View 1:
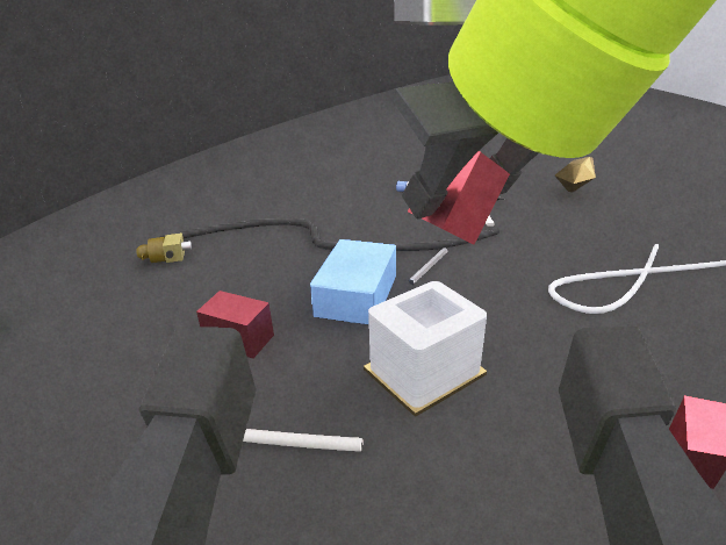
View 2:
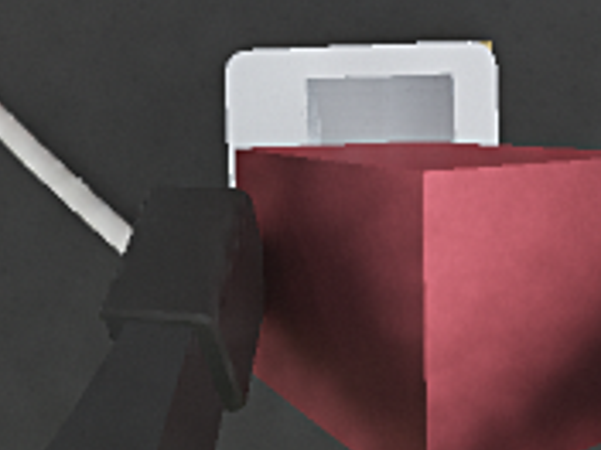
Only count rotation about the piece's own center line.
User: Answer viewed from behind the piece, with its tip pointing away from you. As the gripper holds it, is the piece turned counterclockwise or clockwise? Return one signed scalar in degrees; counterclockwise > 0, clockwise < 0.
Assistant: +1
